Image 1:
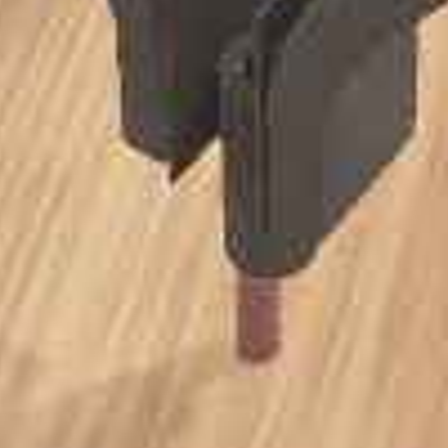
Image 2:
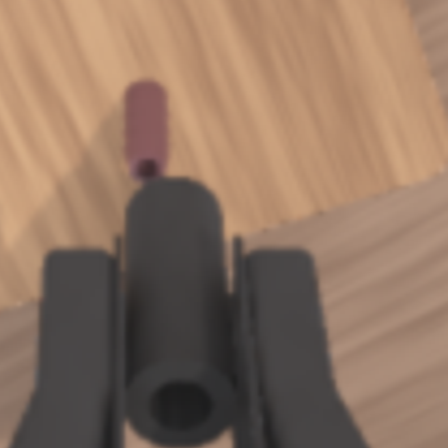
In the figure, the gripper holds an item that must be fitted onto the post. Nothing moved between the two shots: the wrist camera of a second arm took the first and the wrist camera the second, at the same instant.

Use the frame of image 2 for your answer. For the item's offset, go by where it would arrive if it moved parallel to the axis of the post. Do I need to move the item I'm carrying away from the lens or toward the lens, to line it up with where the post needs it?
I need to move it toward the lens.
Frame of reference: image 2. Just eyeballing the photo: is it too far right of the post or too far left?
It's too far right.
